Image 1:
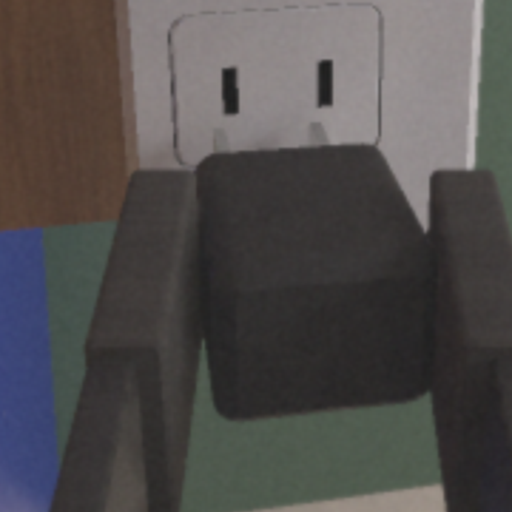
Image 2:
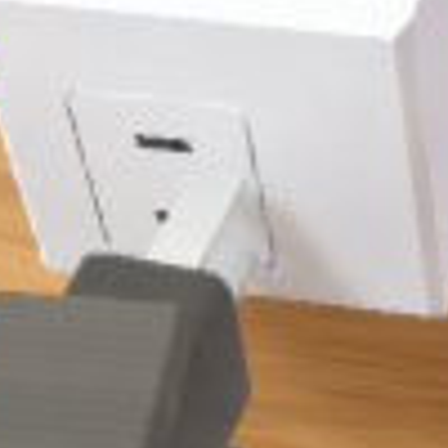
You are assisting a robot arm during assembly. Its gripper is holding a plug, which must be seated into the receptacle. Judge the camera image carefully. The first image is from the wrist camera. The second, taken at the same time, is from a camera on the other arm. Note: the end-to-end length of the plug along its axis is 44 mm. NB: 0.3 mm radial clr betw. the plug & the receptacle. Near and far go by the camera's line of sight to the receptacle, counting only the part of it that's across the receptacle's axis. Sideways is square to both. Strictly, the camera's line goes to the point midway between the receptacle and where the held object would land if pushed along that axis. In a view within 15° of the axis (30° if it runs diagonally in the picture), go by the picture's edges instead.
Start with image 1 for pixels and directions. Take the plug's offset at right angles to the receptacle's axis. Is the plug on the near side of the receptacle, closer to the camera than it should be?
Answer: No

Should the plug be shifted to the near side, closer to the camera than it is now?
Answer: Yes

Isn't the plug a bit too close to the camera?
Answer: No

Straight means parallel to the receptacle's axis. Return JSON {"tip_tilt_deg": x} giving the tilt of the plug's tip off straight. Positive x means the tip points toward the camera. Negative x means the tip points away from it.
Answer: {"tip_tilt_deg": -3}

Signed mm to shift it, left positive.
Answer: -4 mm
